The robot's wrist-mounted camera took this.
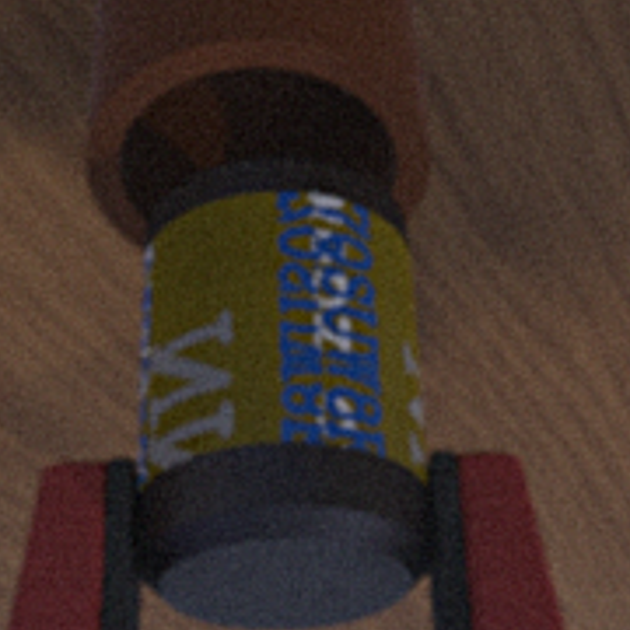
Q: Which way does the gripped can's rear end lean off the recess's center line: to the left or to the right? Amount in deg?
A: 0°
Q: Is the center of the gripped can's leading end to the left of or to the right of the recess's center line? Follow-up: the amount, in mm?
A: Right, 1.7 mm
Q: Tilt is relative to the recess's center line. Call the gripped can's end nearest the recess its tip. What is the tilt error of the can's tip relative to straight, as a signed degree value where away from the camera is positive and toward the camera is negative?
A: -6°
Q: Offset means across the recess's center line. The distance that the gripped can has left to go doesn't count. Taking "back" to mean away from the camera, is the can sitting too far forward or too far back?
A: too far back
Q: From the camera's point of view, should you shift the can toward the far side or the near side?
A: The near side
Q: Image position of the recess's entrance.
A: (259, 172)
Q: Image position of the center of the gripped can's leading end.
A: (276, 223)
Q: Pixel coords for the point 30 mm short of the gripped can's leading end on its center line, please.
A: (283, 494)
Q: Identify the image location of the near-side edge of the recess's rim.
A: (256, 67)
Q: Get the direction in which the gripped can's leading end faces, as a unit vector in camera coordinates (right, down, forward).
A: [-0.04, -0.88, 0.47]
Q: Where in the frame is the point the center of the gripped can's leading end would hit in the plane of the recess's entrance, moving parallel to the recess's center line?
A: (276, 197)
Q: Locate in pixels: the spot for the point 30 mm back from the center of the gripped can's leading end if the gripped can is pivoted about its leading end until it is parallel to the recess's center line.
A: (282, 479)
